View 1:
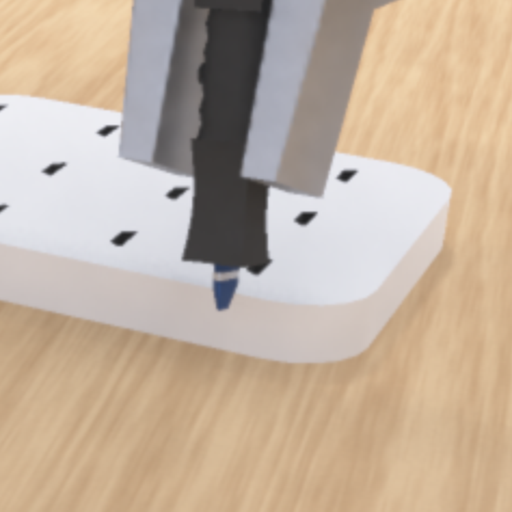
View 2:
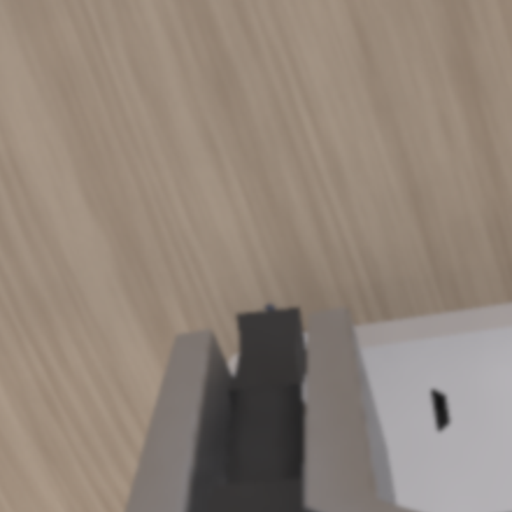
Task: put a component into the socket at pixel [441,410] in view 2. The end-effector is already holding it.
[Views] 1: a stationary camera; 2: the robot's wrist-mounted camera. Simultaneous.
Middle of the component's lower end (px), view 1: (221, 309)
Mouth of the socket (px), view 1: (122, 237)
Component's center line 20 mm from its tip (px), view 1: (236, 130)
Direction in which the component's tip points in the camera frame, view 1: [-0.06, 0.99, 0.14]
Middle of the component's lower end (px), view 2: (273, 311)
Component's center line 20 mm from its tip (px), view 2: (270, 423)
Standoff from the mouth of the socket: 0.3 mm
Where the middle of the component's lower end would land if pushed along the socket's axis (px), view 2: (274, 310)
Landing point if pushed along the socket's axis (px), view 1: (221, 312)
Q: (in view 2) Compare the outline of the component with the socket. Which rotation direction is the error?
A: Clockwise
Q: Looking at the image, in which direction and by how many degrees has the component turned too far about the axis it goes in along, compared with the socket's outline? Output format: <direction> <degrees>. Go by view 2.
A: clockwise 5.9
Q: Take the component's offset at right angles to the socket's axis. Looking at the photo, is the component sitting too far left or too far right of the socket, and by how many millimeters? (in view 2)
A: Too far left, 22.5 mm
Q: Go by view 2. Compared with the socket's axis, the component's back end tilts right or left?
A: Right
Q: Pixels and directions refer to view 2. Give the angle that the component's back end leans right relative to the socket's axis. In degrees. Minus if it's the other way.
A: 9.8
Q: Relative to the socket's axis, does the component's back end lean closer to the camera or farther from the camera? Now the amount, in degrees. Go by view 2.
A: 10.6° farther
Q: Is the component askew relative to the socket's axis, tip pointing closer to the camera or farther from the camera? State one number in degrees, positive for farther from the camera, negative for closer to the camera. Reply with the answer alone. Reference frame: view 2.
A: -10.6
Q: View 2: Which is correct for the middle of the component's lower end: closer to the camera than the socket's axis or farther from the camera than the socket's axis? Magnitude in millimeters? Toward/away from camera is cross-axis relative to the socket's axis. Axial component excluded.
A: 9.7 mm closer
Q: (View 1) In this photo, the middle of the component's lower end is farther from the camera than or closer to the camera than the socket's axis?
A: Closer
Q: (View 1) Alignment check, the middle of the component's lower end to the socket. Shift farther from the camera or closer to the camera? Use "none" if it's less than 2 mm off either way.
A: Farther
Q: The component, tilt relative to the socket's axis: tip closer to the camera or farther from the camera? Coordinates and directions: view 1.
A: Closer
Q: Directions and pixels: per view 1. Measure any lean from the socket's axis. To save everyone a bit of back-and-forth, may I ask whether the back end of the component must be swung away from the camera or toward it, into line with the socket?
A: Toward
